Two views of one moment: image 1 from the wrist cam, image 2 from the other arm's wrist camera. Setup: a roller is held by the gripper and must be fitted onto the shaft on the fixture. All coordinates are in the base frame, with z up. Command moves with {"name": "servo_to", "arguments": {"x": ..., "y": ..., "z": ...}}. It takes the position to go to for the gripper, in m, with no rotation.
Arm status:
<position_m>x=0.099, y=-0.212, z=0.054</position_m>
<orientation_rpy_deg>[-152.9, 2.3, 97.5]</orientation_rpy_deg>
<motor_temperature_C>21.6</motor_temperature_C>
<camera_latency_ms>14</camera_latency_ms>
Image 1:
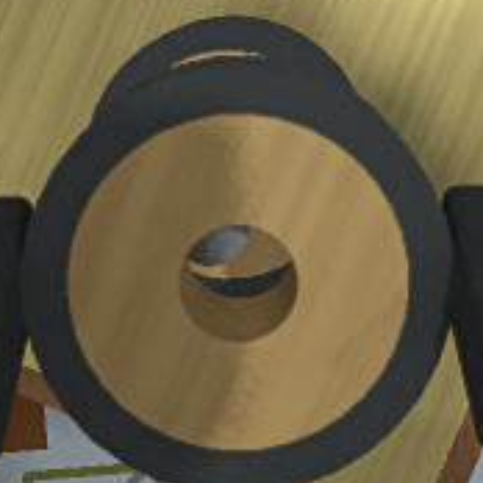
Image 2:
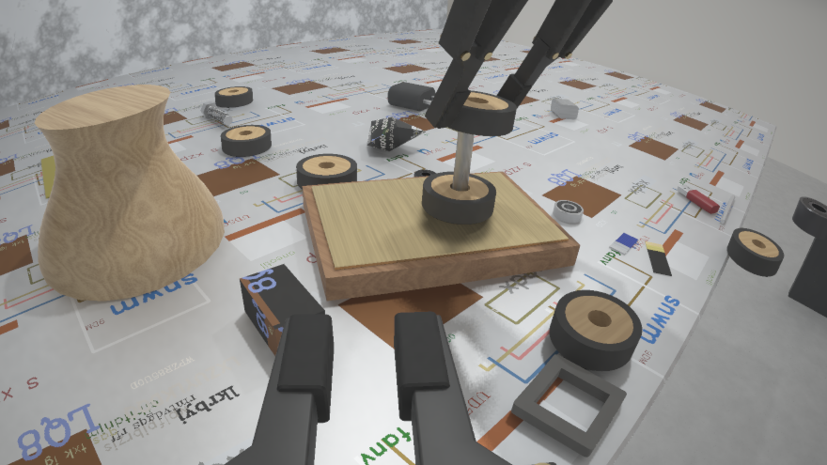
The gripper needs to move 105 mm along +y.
{"name": "servo_to", "arguments": {"x": 0.099, "y": -0.107, "z": 0.054}}
